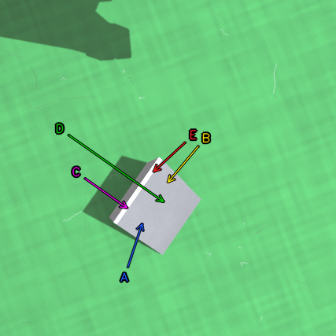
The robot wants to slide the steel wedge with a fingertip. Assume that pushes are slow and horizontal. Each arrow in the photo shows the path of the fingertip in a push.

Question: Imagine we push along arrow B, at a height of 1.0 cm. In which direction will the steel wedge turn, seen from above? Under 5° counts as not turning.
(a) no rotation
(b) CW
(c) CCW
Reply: a
